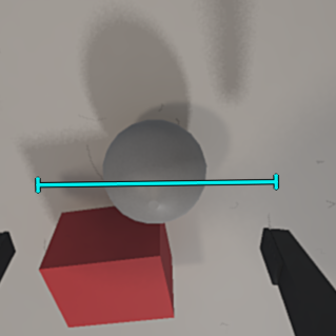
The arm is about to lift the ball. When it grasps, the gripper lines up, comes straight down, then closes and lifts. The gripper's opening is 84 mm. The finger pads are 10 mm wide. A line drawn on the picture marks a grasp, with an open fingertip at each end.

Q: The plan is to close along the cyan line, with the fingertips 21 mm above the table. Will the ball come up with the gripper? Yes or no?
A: Yes
